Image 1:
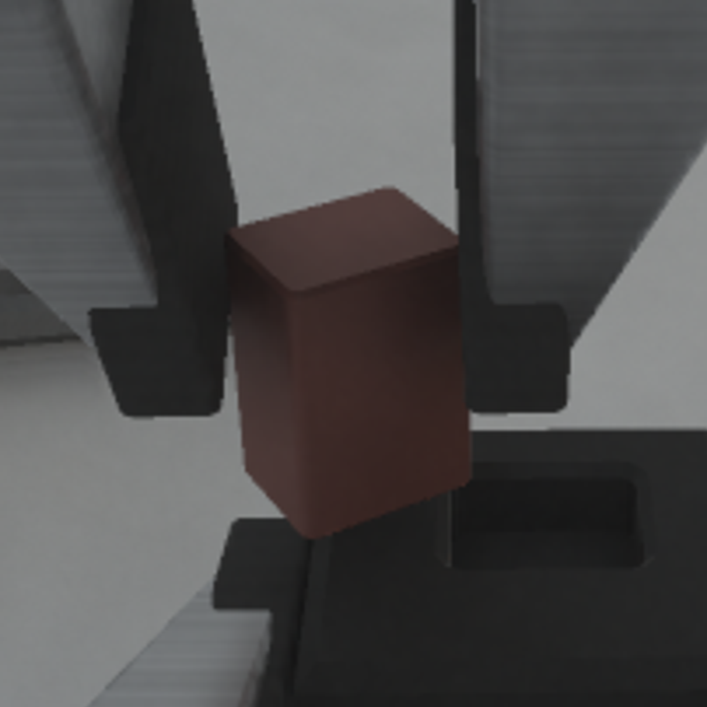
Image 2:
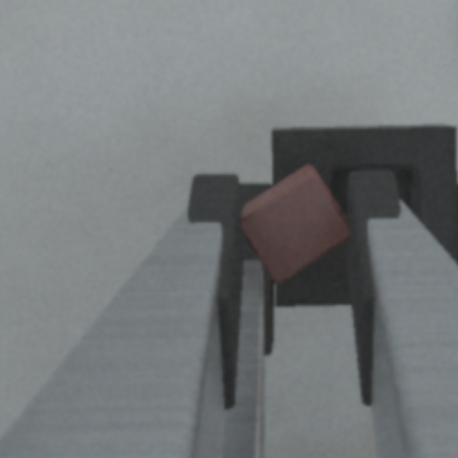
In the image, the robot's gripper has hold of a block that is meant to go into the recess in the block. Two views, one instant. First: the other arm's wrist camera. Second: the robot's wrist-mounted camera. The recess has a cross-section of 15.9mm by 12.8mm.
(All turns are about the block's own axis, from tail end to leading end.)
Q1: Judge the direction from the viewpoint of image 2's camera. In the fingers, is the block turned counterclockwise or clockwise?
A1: Counterclockwise

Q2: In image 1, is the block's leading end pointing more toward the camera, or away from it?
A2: Away

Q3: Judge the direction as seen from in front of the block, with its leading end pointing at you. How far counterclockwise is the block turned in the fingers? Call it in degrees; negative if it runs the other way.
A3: -31.8

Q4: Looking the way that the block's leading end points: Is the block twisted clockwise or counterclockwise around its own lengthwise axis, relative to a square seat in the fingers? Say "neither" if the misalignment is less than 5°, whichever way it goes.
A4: Counterclockwise

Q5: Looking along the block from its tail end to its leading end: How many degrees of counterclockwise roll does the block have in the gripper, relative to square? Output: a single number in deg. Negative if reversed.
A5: 31.8

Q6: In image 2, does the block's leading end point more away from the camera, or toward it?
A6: Away
